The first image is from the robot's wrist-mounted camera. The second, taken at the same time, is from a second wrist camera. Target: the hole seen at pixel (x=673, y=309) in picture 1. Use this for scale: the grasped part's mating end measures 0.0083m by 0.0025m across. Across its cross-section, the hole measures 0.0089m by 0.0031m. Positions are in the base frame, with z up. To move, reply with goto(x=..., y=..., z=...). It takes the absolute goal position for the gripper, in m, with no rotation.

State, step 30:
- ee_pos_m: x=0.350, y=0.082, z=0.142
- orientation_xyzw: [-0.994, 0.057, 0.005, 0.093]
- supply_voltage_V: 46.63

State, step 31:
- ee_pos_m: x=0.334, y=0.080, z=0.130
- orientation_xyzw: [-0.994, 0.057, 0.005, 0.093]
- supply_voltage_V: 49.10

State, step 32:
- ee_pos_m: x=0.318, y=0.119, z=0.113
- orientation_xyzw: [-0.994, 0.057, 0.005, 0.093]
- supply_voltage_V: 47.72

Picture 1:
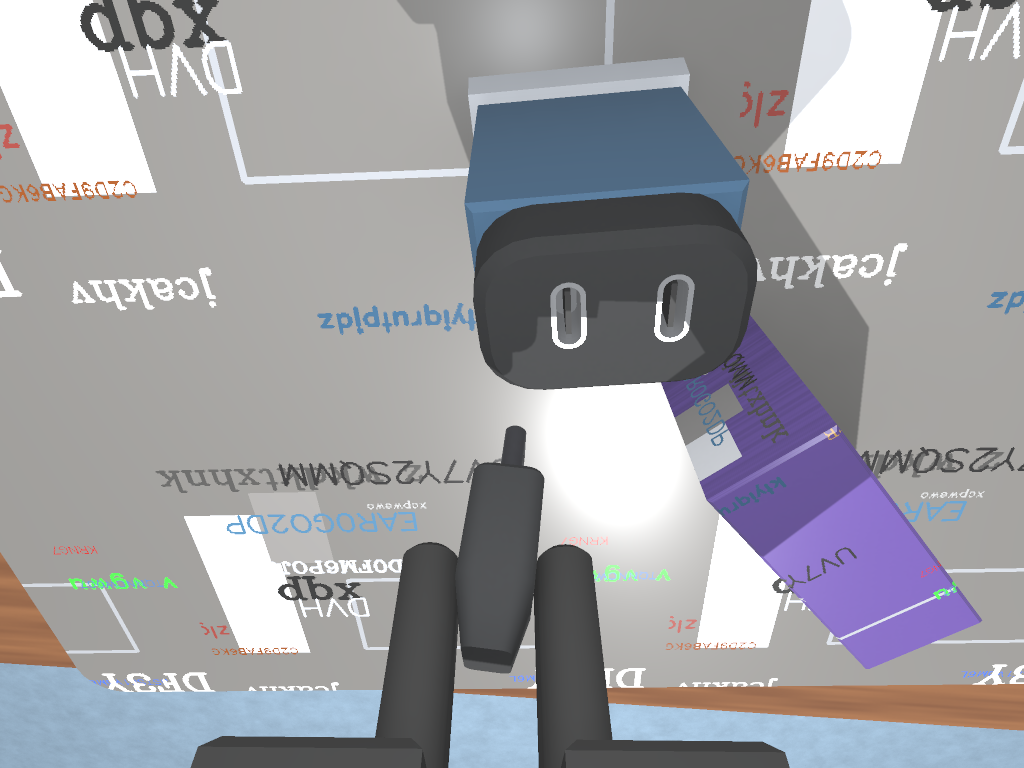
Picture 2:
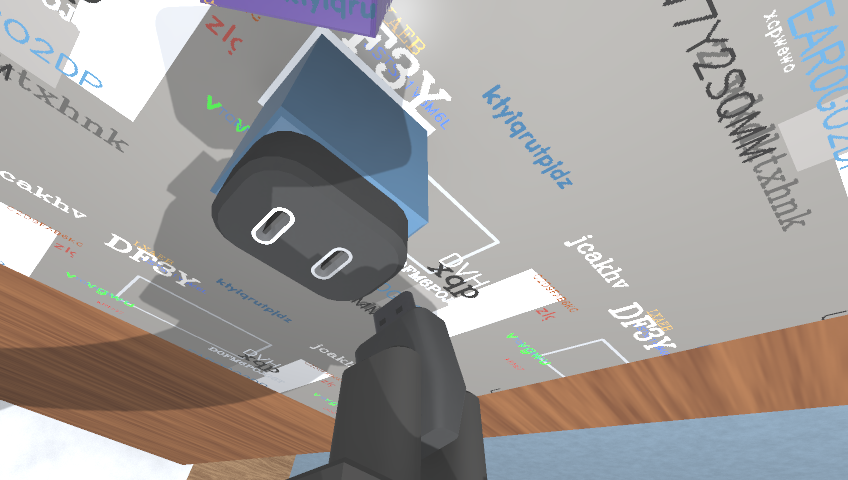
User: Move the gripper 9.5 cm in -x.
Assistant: goto(x=0.223, y=0.119, z=0.113)

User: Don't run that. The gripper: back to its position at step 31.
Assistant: goto(x=0.334, y=0.080, z=0.130)
